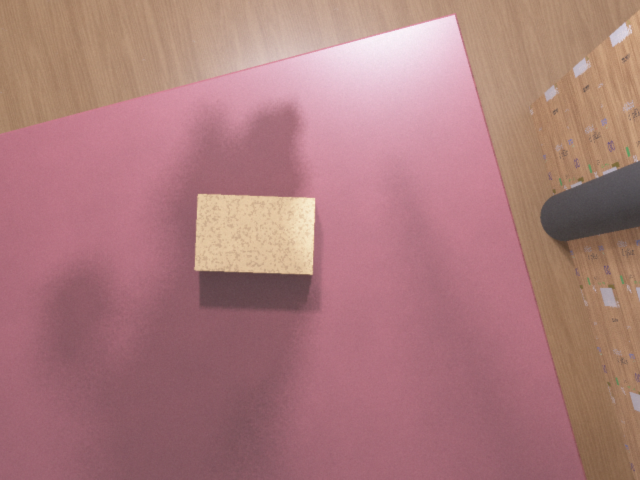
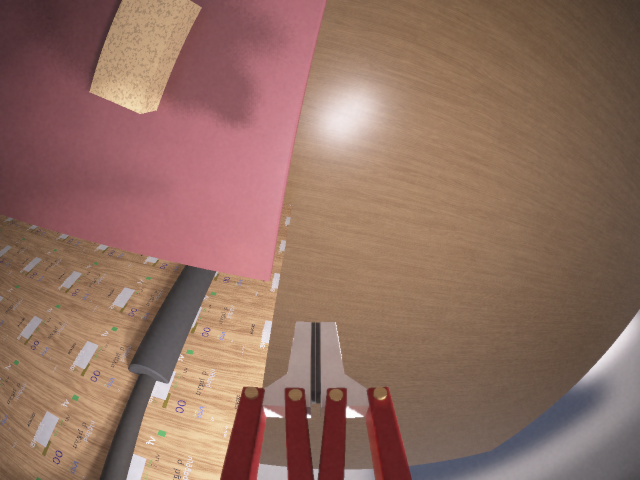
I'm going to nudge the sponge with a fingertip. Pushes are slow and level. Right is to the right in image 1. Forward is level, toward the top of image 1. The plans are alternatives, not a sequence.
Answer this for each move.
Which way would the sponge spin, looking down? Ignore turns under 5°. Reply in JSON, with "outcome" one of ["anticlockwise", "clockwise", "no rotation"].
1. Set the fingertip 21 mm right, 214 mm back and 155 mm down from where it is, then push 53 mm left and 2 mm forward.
{"outcome": "no rotation"}
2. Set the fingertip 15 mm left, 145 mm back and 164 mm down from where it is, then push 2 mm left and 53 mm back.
{"outcome": "clockwise"}
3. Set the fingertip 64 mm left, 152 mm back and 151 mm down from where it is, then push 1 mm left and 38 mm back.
{"outcome": "no rotation"}
